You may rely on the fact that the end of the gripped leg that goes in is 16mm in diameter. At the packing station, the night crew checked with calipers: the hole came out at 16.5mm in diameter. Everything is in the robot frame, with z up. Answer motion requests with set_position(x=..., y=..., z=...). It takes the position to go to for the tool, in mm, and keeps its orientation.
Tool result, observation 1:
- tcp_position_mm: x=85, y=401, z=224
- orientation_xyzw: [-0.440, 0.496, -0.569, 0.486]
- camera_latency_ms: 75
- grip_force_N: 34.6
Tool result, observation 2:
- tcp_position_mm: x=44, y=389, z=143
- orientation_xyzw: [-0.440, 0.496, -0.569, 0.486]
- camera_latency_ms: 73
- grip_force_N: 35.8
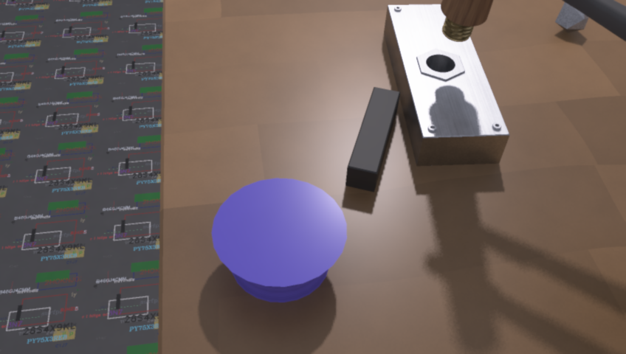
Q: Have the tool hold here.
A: set_position(x=44, y=389, z=143)
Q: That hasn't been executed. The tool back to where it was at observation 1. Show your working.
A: Now at x=44, y=389, z=143
Move by x=41, y=12, z=81
x: 44 + 41 = 85
y: 389 + 12 = 401
z: 143 + 81 = 224
Final answer: set_position(x=85, y=401, z=224)
